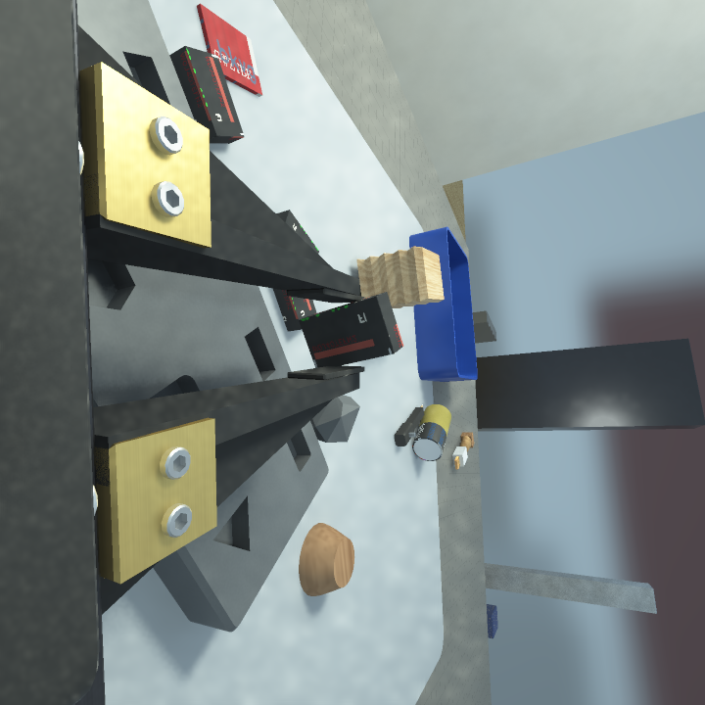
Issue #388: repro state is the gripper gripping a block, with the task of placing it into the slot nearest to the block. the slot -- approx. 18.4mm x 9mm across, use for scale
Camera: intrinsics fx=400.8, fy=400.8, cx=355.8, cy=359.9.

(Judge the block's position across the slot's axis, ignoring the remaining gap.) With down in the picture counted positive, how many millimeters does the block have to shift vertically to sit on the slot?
2 mm

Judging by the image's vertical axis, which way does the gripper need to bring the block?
Down

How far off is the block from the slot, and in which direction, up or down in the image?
2 mm up

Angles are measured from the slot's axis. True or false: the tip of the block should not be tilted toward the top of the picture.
False

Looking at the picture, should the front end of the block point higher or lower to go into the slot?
higher

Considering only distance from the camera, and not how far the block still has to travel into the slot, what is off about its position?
It is too close to the camera

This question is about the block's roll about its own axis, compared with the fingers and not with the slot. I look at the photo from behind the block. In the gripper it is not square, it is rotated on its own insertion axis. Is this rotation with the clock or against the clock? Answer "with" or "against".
against

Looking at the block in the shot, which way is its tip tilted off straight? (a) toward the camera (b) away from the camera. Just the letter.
b

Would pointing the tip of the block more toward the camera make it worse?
No

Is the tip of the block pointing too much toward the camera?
No

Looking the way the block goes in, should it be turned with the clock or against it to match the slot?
Against it

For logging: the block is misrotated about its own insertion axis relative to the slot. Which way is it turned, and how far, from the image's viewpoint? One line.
clockwise 10 degrees
